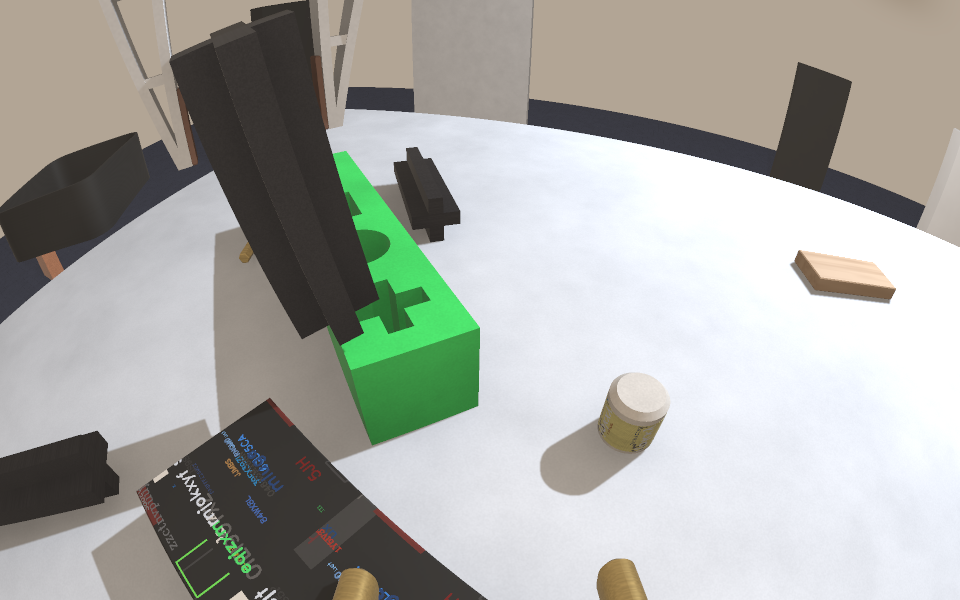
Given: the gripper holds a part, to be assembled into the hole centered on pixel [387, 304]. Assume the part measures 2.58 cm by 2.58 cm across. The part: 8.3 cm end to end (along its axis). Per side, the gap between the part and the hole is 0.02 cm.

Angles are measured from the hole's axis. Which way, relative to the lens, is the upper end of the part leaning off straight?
Toward the lens

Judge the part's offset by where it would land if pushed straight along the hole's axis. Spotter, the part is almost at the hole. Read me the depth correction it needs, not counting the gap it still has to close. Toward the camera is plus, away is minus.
-4.9 mm

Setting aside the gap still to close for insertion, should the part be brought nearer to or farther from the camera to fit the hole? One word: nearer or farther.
farther

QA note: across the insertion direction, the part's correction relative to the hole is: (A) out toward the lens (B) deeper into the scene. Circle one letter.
B

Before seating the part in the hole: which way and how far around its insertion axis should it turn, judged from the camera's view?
clockwise 5°

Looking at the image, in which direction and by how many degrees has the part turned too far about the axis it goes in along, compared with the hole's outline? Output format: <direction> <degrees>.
counterclockwise 5

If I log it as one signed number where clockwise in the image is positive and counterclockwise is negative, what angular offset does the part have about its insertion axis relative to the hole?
-5°

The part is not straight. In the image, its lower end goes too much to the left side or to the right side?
right

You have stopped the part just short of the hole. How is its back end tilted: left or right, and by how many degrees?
Left, 8°

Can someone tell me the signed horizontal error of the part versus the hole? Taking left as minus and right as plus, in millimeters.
-15.8 mm

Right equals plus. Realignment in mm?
15.8 mm

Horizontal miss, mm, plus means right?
-15.8 mm
